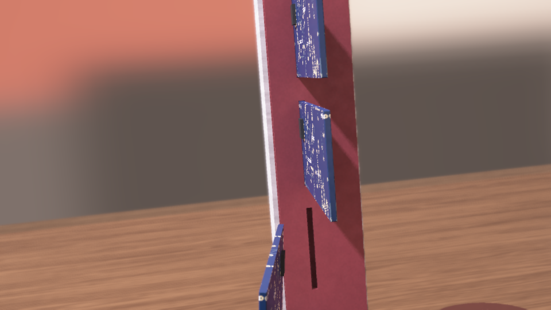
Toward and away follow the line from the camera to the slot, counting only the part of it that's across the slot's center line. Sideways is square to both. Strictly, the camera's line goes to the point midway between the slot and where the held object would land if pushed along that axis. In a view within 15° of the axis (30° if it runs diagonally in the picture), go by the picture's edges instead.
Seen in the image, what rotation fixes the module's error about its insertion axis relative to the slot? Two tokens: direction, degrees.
anticlockwise 5

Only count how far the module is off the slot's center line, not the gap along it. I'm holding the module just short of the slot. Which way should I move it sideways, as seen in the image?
Right.

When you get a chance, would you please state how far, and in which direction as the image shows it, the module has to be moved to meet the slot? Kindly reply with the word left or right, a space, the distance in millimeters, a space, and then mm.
right 11 mm

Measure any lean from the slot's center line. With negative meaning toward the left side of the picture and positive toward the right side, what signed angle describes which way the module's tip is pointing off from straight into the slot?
+7°
